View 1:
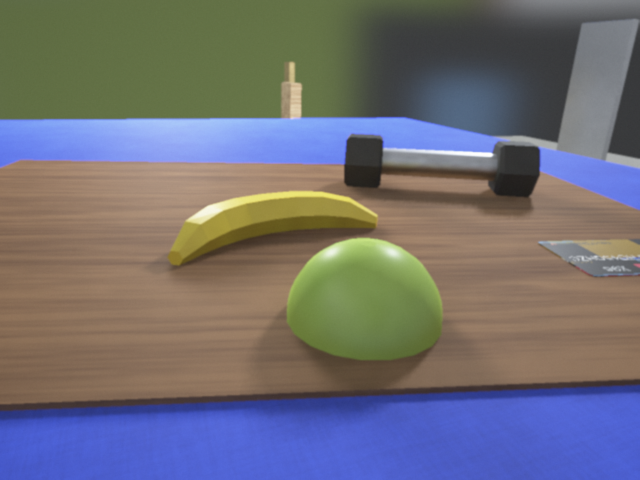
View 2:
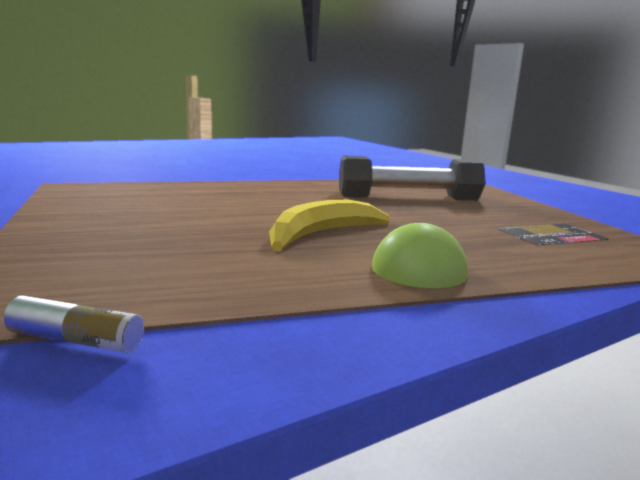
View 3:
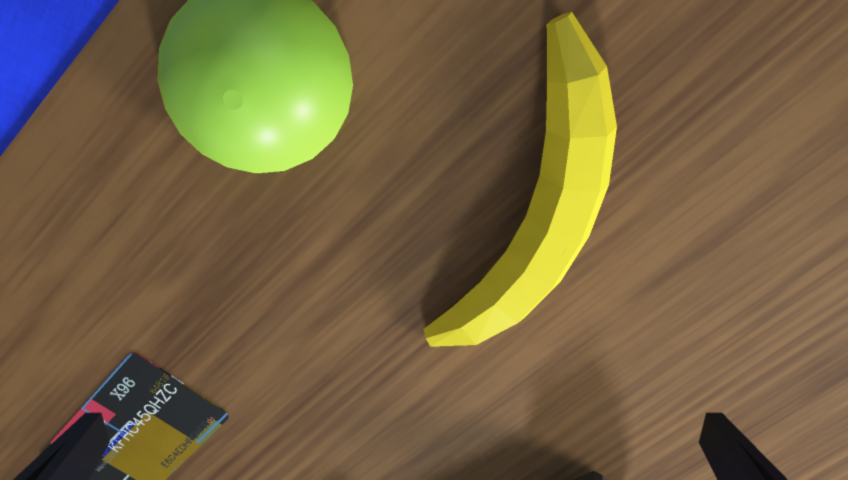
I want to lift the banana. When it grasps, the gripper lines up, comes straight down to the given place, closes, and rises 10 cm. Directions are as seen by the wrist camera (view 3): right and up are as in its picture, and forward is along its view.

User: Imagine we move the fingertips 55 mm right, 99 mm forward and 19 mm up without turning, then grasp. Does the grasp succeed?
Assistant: No.
